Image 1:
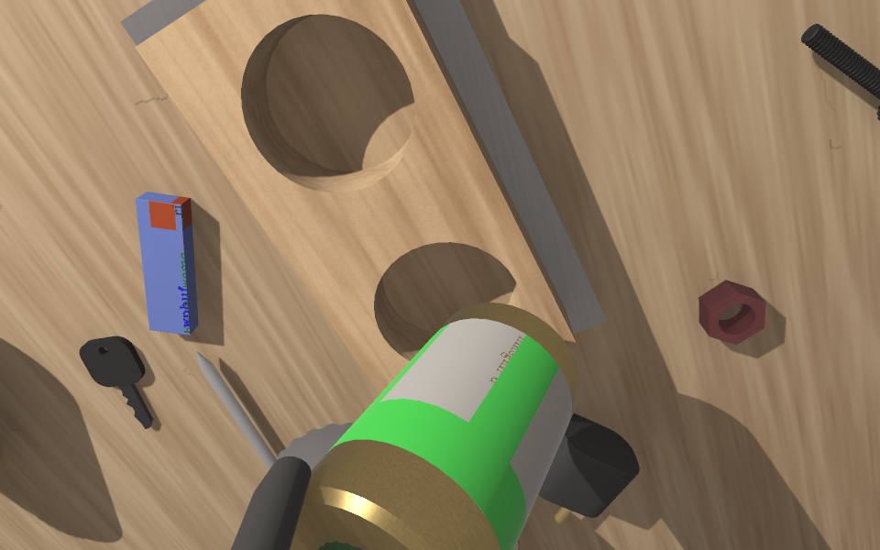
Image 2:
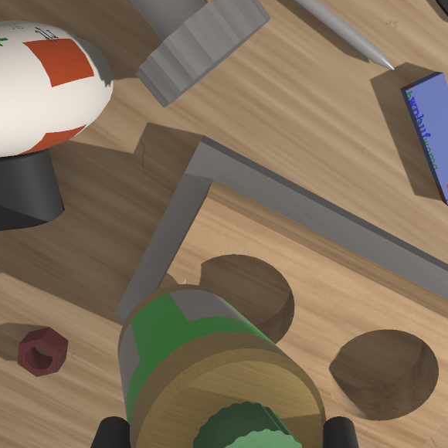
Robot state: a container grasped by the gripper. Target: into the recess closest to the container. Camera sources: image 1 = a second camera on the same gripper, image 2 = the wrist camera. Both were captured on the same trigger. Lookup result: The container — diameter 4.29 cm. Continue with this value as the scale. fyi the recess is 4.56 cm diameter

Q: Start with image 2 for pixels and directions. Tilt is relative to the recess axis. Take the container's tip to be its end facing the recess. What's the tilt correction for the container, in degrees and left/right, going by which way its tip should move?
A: 16.1° right
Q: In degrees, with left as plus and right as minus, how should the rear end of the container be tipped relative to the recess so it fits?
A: +16.1°
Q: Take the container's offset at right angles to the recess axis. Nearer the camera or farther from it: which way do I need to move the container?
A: Nearer the camera.
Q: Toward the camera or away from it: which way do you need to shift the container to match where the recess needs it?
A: Toward
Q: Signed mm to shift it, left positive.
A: -18 mm
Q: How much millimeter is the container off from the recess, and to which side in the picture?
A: 18 mm to the left
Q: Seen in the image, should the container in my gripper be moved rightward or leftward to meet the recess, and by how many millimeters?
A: Rightward, 18 mm
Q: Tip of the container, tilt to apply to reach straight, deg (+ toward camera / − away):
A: 19.8°
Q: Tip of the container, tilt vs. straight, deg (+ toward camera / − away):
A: -19.8°
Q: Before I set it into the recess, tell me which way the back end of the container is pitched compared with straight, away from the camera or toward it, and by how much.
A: Toward the camera by 19.8°
